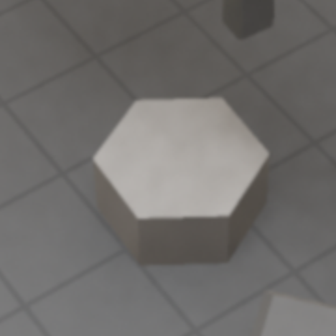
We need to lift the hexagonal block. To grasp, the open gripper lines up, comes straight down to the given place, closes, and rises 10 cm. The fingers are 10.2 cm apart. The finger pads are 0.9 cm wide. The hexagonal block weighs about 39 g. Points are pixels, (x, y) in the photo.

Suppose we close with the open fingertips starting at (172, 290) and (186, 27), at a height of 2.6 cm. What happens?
The fingers miss it, and close on air.
